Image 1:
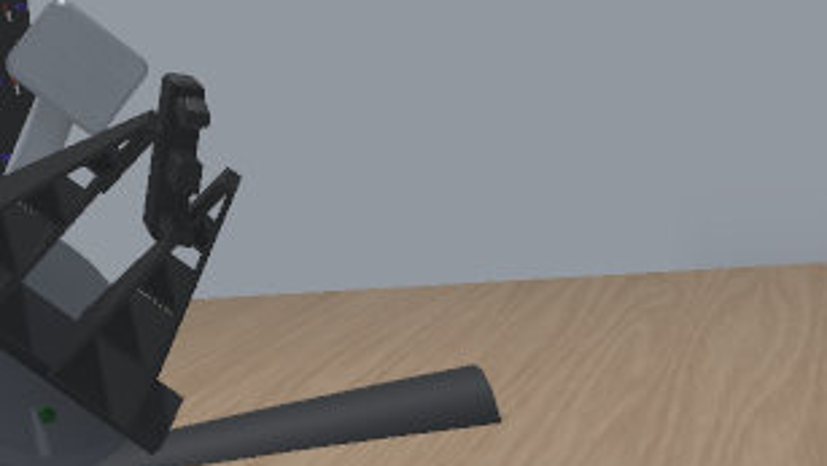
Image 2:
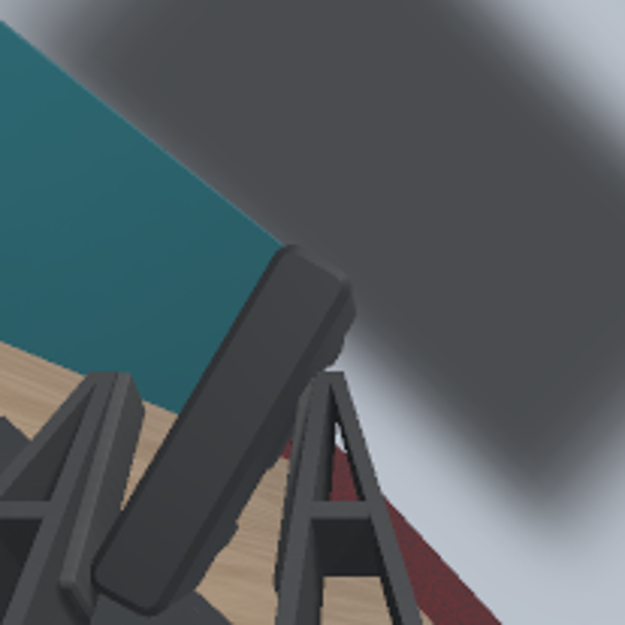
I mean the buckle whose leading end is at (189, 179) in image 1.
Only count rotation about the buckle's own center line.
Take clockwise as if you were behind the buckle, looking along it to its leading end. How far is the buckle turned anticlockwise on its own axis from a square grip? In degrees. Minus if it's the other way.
-29.8
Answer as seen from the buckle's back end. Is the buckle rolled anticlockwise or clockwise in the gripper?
Clockwise
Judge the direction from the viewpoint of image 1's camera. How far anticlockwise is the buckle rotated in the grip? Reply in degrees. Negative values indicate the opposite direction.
29.8
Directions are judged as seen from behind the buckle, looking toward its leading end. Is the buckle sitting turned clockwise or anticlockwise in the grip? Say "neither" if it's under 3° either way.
Clockwise
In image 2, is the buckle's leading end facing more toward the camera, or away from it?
Away
